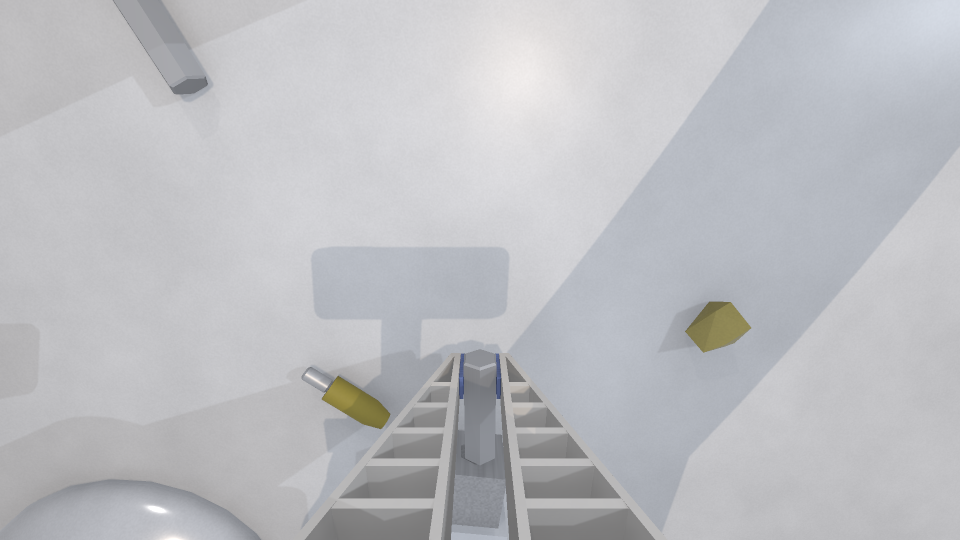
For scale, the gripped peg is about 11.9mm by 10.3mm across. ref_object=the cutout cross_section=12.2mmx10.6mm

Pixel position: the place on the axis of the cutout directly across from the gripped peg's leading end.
(476, 446)

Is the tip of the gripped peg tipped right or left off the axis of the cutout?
Right

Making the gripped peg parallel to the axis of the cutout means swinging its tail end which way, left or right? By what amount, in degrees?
Right, 7.2°

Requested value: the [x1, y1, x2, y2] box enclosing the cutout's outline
[460, 441, 489, 464]

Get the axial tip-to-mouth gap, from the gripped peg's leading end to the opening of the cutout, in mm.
2.7 mm

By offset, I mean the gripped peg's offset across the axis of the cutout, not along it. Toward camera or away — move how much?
3.1 mm away from the camera.

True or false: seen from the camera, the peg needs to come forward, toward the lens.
False

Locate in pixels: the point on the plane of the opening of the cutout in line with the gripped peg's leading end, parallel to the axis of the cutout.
(478, 459)

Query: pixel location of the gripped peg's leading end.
(480, 452)

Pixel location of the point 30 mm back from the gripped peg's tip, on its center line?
(480, 382)

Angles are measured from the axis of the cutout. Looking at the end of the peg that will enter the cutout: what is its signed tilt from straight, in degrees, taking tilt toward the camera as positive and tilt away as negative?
-7.7°

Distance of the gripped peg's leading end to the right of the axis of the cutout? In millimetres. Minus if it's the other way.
1.7

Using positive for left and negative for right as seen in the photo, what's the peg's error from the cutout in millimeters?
-1.7 mm

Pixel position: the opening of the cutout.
(475, 452)

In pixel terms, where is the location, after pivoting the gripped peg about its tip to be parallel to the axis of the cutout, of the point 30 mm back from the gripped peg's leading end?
(492, 377)
